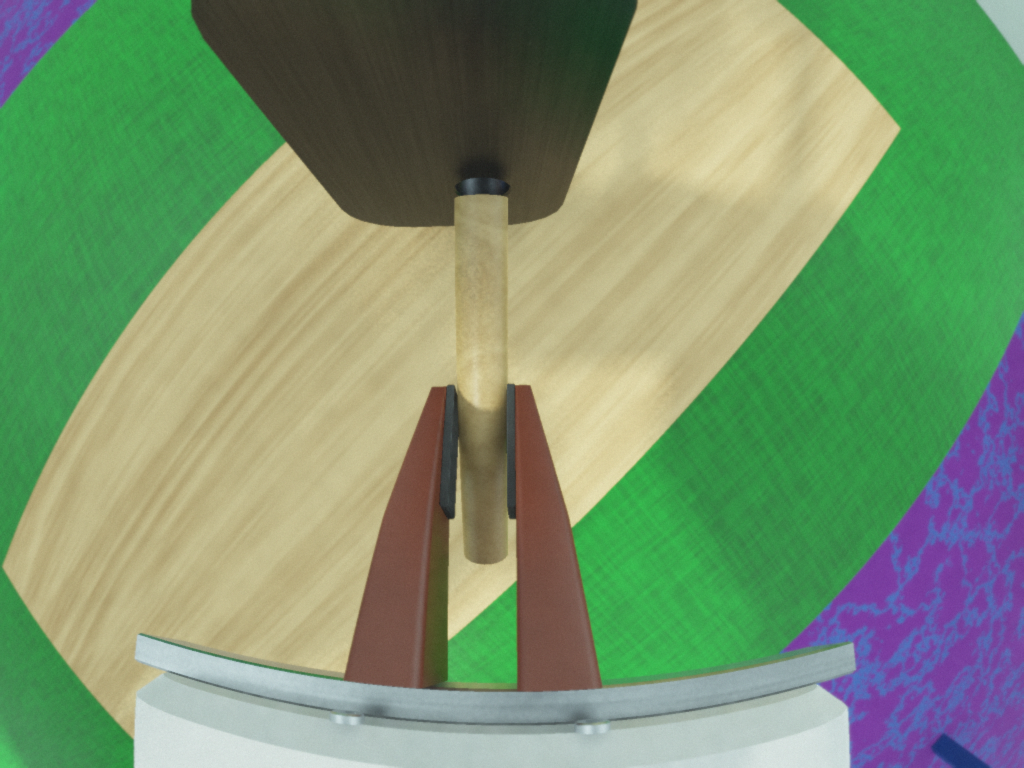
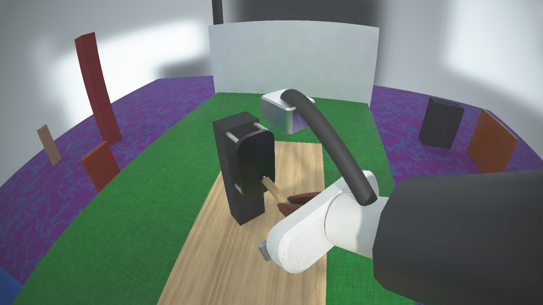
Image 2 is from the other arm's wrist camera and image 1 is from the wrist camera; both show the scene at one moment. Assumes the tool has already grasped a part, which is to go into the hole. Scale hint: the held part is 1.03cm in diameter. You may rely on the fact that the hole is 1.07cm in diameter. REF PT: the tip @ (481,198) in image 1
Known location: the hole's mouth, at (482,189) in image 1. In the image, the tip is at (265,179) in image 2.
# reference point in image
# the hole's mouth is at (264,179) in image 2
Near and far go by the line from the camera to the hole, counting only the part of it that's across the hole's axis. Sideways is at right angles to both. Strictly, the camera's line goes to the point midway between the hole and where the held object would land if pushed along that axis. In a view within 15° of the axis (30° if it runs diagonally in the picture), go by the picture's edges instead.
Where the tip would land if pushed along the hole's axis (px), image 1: (481,185)
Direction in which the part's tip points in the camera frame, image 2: [-0.58, -0.63, 0.51]
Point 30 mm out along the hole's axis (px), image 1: (482,338)
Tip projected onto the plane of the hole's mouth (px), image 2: (264,178)
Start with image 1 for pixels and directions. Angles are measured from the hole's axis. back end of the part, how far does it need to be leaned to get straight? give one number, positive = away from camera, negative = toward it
-15°
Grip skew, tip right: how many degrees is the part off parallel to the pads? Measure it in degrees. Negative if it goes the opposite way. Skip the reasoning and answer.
1
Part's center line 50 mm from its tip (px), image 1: (483,444)
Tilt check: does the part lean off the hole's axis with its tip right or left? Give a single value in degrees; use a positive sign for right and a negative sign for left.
0
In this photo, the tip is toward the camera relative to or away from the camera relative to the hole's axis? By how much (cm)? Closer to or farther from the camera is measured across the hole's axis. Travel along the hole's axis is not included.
Toward, 0.19 cm
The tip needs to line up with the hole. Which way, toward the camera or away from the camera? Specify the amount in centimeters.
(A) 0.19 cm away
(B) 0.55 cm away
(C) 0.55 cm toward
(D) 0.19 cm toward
A
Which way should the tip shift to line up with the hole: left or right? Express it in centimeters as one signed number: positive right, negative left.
0.02
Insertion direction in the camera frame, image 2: [-0.60, -0.43, 0.67]
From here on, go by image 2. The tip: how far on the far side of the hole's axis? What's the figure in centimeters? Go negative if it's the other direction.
-0.17
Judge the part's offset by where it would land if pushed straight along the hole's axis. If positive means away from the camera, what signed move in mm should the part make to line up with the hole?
+1.7 mm
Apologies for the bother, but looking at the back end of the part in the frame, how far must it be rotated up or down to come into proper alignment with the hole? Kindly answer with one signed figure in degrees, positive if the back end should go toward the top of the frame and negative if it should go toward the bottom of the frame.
+8°
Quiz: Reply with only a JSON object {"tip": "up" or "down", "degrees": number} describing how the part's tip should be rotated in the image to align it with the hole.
{"tip": "down", "degrees": 8}
